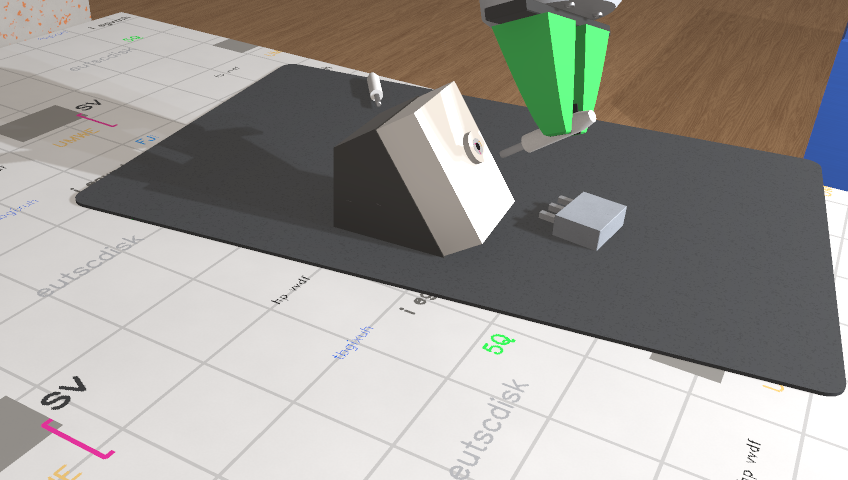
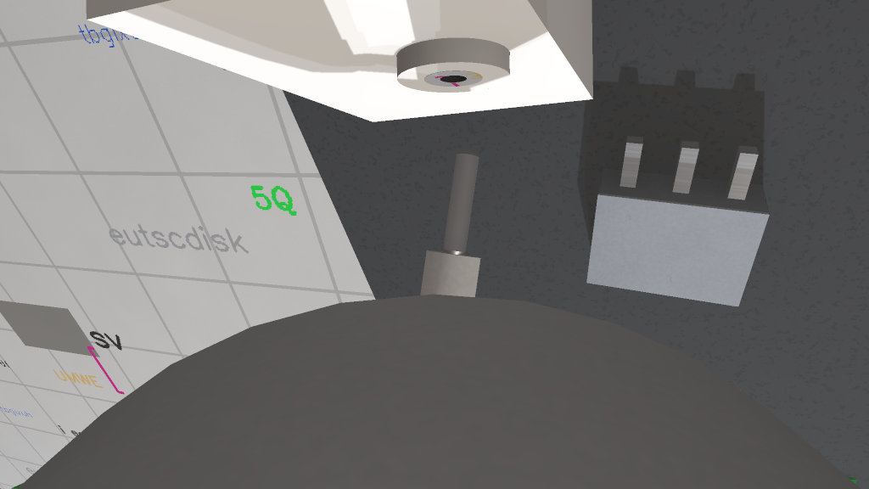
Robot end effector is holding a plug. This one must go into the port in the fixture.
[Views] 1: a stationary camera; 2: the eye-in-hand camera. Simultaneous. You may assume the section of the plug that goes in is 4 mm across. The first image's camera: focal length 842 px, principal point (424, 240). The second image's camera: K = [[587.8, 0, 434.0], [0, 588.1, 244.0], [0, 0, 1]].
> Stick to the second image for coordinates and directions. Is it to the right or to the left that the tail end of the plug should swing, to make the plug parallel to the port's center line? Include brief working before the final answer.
Tip at (468, 152)
20 mm back along its center line: (452, 265)
If it were straight, that would be at (470, 266)
The difference has a component of 18.1 px to the left
At about 5.69 px/mm, that's 18.1 / 5.69 = 3.2 mm
Its tail end leans asin(3.2 / 20) = 9° that way, so its tip points to the right
So: right

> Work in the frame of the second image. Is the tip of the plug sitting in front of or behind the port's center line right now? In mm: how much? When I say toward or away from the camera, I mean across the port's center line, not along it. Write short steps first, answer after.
The second image: tip at (468, 152), port at (453, 78)
The first image: tip at (501, 154), port at (477, 146)
Let g be the gap along the axis, d the offset away from the second image's camera, and s the offset to the right in the second image
s ≈ 2.3 mm
In the second image it looks 12.5 mm out along the axis: 0.97 g + 0.26 d = 12.5
In the first image it looks 8.8 mm across the axis (down is positive): 0.99 d + 0.14 s = 8.8
Solving: g = 10.6 mm, d = 8.6 mm
So: 8.6 mm behind
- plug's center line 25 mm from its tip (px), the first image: (537, 139)
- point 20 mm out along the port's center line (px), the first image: (509, 133)
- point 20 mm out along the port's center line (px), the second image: (455, 203)
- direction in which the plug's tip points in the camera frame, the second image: [0.14, -0.99, -0.01]
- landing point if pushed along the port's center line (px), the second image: (467, 91)
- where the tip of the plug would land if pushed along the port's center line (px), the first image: (484, 161)
